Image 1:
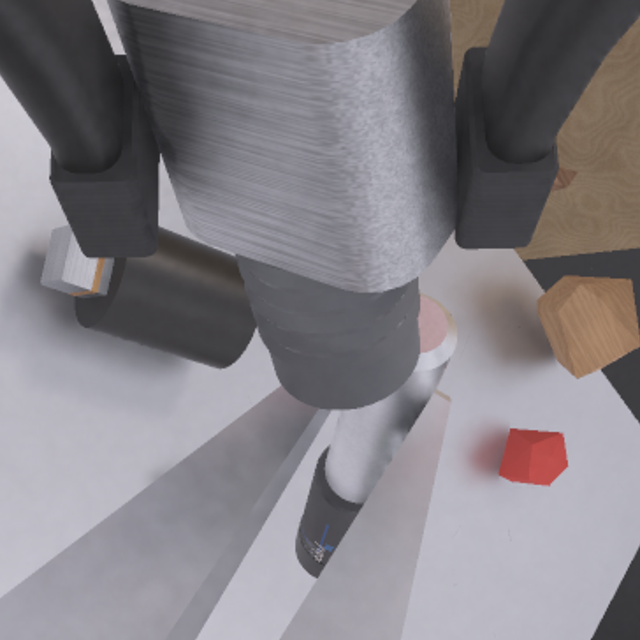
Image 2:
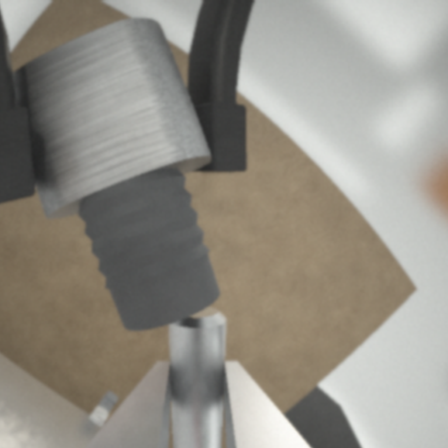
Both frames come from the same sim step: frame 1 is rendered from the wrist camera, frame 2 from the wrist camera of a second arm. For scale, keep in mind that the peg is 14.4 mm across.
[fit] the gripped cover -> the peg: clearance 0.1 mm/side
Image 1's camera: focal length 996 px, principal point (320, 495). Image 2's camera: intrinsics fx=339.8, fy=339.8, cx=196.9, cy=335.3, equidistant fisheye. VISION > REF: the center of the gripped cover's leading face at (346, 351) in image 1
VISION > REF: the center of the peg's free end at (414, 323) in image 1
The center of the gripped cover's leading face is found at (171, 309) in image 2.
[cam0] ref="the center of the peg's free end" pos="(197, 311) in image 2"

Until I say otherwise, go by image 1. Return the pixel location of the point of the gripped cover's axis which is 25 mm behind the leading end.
(319, 220)

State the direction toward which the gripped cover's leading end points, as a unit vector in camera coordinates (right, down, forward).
[0.15, 0.53, 0.84]

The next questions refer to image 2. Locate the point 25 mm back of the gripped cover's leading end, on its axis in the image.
(131, 195)

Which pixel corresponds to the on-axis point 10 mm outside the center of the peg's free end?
(197, 271)

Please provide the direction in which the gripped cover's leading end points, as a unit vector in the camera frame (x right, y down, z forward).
[0.31, 0.89, 0.33]

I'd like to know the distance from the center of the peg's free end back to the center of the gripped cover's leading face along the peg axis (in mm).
4

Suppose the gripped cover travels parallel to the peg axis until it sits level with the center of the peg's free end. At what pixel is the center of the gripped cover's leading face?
(172, 328)

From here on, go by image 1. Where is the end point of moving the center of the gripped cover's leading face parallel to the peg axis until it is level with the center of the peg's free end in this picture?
(342, 366)

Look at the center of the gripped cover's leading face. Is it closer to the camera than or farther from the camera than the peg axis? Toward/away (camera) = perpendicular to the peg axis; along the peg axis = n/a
closer

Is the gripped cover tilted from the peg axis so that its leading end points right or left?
right

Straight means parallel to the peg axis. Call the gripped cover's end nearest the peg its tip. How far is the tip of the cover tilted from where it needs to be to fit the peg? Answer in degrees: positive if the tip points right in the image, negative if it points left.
+17°

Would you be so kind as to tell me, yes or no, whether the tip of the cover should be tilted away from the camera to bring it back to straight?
Yes

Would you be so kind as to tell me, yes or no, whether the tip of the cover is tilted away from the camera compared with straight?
No

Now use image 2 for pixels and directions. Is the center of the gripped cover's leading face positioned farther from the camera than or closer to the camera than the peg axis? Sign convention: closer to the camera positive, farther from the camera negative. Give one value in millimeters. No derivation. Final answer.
13

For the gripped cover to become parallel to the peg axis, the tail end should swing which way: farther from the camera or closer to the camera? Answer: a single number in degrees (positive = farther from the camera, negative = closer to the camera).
-1
